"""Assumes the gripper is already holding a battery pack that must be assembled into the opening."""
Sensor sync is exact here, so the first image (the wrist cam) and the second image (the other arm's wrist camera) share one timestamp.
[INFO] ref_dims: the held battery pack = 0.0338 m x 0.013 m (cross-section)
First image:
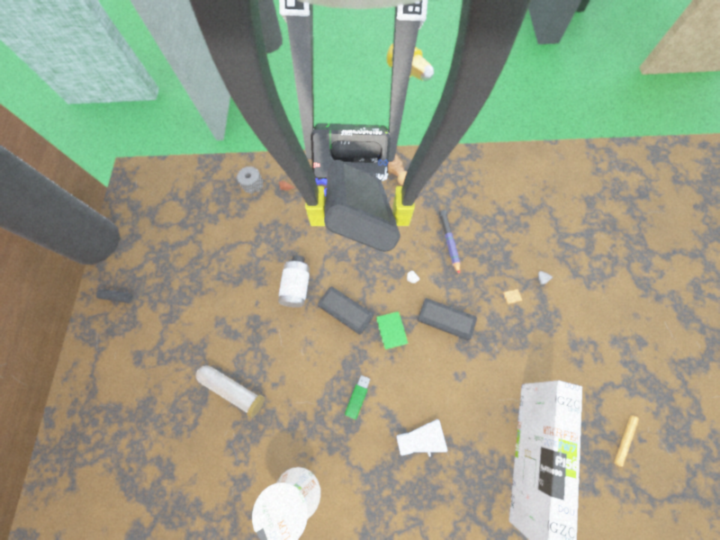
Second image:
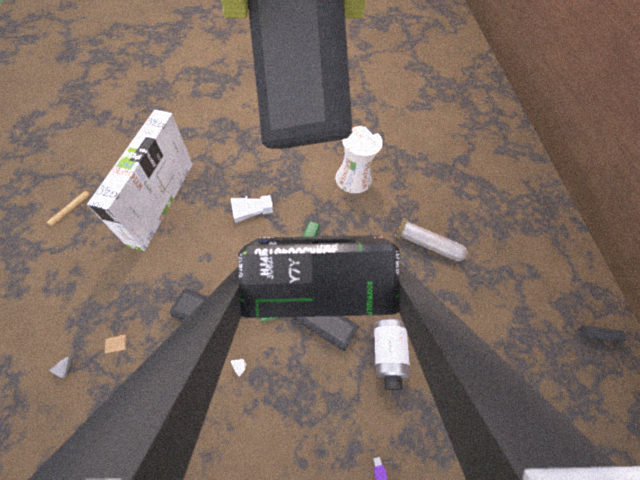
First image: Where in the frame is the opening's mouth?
[356, 152]
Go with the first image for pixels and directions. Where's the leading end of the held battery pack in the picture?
[354, 178]
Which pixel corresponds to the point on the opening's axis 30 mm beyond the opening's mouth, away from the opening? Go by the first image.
[355, 166]
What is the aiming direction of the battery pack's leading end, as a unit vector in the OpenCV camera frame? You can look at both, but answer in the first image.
[-0.06, -0.53, 0.84]
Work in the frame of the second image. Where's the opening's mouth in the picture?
[307, 241]
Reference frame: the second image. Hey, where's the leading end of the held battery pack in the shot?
[306, 143]
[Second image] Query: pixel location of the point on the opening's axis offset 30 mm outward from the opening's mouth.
[305, 155]
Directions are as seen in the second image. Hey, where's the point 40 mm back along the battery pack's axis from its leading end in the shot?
[296, 23]
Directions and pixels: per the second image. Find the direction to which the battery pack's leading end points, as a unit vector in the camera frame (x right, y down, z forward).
[0.08, 0.99, 0.14]
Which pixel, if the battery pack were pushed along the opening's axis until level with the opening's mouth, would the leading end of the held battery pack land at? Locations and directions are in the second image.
[308, 239]
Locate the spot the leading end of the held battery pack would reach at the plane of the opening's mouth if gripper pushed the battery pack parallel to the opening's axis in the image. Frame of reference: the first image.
[355, 160]
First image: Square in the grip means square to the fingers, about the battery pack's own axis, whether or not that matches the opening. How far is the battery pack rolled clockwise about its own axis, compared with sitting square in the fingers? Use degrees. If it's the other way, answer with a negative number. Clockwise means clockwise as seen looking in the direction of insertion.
25
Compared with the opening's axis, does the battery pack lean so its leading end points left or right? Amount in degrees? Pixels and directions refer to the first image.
left, 3°
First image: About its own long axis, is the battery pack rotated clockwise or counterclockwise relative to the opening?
clockwise
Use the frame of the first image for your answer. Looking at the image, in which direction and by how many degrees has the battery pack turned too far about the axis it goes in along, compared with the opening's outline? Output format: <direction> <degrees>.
clockwise 23
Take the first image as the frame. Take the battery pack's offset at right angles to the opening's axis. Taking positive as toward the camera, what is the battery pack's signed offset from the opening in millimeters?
-6 mm
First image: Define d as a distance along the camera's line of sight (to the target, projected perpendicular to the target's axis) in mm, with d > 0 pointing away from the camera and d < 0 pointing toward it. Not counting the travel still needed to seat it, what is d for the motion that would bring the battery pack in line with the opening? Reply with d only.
-6
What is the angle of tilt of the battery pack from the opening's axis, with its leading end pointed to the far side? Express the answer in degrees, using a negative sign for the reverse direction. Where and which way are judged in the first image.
2
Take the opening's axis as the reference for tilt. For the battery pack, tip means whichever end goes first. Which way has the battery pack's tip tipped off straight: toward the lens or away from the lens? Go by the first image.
Away from the lens, by 2°.
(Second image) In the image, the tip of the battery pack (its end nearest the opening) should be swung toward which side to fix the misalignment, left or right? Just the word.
left
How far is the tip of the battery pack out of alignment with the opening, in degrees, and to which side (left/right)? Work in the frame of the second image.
4 degrees, right
